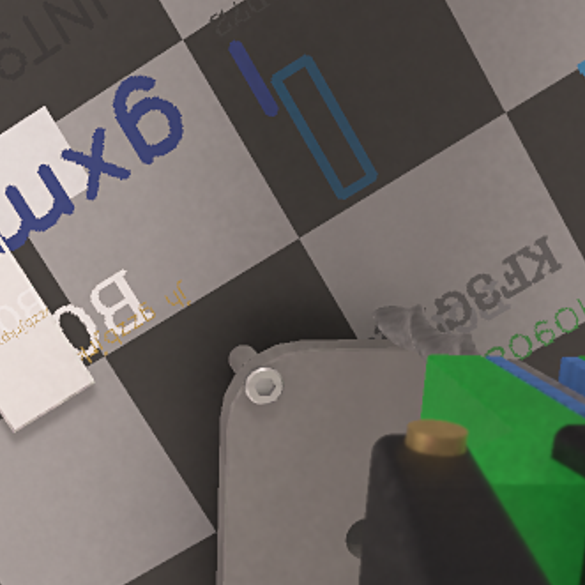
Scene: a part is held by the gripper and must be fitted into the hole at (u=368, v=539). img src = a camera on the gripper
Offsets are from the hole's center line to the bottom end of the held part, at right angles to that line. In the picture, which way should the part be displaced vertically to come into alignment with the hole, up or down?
Down

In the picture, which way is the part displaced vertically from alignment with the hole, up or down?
Up

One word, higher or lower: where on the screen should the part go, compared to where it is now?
lower

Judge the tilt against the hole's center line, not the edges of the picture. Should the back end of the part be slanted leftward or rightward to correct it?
It should be slanted leftward.

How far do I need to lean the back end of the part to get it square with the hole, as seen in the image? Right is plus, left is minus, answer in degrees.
-2°

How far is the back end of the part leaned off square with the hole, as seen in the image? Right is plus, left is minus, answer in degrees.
2°
